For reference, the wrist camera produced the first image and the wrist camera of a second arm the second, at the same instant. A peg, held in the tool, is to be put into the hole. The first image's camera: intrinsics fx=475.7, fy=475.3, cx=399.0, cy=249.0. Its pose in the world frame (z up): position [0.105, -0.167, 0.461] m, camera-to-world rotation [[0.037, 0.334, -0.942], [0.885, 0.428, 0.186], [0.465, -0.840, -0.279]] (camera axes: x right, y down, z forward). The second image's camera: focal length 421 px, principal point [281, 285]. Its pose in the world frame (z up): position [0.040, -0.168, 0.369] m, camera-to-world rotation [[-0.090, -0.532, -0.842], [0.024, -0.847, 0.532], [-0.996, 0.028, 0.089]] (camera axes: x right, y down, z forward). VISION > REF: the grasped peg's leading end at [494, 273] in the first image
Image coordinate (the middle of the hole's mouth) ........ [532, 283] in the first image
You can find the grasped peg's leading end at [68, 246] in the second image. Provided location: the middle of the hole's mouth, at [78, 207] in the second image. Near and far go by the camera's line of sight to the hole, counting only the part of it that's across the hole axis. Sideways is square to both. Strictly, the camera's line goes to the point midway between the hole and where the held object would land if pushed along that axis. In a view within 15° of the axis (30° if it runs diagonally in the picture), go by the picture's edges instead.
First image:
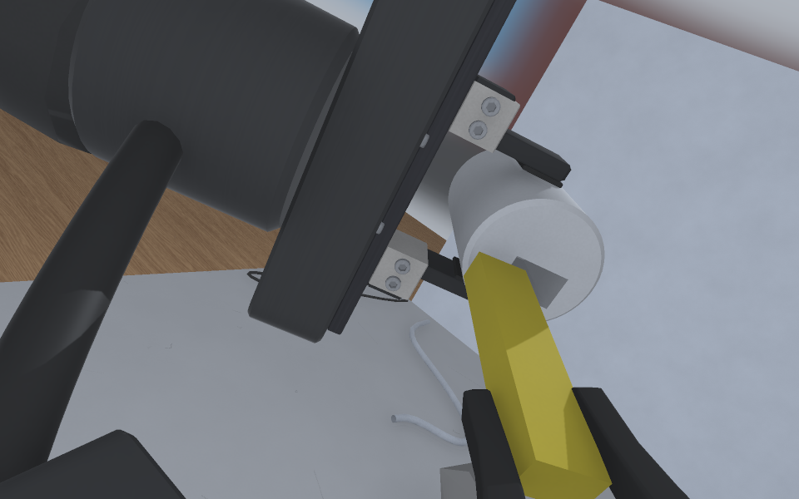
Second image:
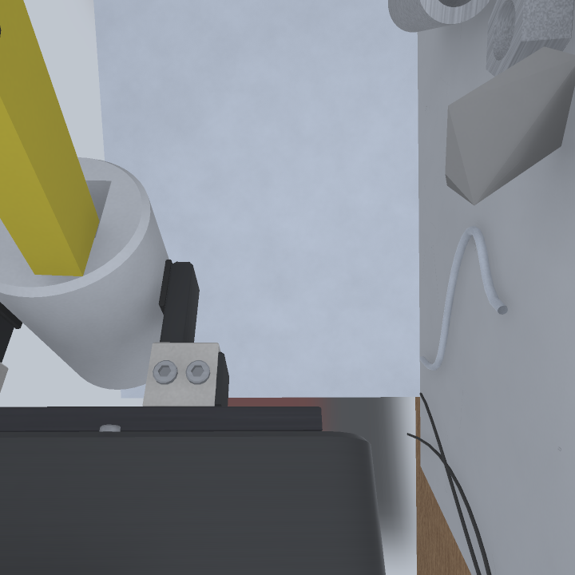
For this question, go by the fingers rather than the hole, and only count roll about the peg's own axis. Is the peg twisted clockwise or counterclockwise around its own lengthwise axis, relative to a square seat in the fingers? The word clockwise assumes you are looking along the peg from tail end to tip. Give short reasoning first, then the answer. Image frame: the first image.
Across its tip, its midline runs from [471, 263] to [517, 282]
Square in the fingers, that would run from [467, 272] to [520, 273]
So it's rolled about 24° clockwise
Answer: Clockwise

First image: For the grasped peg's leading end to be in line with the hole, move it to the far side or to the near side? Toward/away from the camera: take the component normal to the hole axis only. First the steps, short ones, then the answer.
The first image: tip at [494, 273], hole at [532, 283]
The second image: tip at [68, 246], hole at [78, 207]
Let g be the gap along the axis, d the offset away from the first image's camera, and s the offset to the right in the first image
s ≈ -9.9 mm
In the first image it looks -7.3 mm out along the axis: 0.54 g + 0.84 d + 0.05 s = -7.3
In the second image it looks -6.0 mm across the axis (right is positive): 0.96 d - 0.29 s = -6.0
Solving: g = 1.8 mm, d = -9.2 mm
Answer: Far side

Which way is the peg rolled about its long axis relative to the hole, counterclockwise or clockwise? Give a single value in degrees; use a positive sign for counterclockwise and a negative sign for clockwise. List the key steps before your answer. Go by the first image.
Across its tip, its midline runs from [471, 263] to [517, 282]
Matched to the hole, that would run from [471, 263] to [516, 282]
So it's rolled about 1° counterclockwise
Answer: 1

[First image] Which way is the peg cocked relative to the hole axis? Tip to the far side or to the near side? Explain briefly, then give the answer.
If it were straight, the peg would be seen about 30° from end-on
It's seen about 36° from end-on
Its tail end leans 36 - 30 = 6° to the far side, so its tip points to the near side
Answer: Near side
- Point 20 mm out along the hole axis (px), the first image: [548, 318]
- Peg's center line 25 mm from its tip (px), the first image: [510, 324]
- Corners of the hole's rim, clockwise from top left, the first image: [517, 255], [568, 279], [546, 308], [496, 286]
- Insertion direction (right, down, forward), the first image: [0.02, -0.43, 0.90]
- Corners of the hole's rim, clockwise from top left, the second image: [63, 179], [111, 180], [95, 238], [42, 237]
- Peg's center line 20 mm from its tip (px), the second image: [37, 178]
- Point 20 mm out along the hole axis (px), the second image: [43, 142]
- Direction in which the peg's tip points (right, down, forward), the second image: [-0.11, 0.58, 0.81]
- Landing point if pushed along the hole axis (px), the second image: [71, 250]
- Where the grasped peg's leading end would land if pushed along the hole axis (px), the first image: [493, 270]
